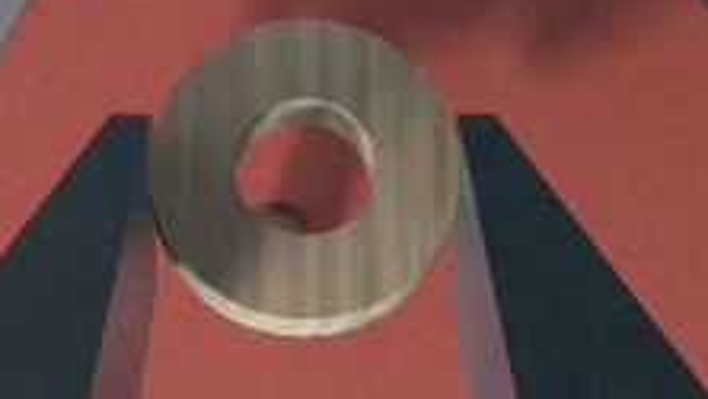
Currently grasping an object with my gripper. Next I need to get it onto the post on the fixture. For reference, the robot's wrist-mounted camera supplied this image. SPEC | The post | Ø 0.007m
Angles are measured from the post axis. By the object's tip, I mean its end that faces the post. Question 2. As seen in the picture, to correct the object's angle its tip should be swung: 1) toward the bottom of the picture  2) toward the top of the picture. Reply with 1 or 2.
2

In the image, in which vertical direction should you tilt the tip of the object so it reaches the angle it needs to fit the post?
Up

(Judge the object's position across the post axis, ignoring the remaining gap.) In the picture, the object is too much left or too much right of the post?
Too much right

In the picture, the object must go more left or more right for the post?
More left

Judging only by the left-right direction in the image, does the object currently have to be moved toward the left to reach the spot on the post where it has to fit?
Yes

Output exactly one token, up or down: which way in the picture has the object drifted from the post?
up
